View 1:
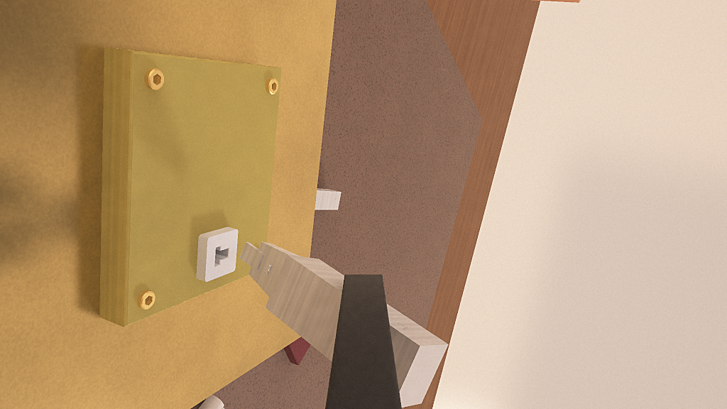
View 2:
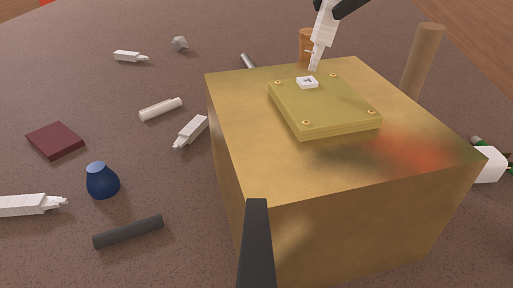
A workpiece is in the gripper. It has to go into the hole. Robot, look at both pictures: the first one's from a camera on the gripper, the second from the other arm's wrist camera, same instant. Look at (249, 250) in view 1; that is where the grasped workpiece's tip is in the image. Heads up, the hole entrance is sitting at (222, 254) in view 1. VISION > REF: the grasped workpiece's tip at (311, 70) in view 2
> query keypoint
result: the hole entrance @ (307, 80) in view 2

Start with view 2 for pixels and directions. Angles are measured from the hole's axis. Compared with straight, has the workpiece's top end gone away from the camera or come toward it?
Away
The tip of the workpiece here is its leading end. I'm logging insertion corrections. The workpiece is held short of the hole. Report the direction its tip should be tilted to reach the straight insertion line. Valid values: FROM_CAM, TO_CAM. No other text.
FROM_CAM
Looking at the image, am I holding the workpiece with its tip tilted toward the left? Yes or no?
Yes
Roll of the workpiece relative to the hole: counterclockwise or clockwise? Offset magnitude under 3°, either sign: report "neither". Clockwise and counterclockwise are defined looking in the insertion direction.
clockwise
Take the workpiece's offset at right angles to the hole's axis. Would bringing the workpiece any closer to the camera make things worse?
Yes
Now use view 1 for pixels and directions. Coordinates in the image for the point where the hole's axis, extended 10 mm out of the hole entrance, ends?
(251, 264)
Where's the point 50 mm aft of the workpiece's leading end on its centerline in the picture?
(385, 350)
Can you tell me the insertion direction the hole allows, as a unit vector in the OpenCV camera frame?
[-0.89, -0.20, 0.41]
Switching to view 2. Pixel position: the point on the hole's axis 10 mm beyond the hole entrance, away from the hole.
(309, 67)
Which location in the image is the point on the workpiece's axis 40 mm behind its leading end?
(331, 9)
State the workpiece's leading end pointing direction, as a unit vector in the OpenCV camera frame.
[-0.24, 0.87, 0.43]
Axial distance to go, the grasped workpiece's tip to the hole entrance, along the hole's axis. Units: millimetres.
9.0 mm
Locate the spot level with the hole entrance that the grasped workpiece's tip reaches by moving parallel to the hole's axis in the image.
(309, 82)
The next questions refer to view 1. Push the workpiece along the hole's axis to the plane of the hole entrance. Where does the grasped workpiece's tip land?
(222, 242)
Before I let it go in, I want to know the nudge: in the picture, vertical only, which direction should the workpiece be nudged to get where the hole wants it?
Down
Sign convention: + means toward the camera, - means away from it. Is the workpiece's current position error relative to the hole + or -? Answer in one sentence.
The error is +.
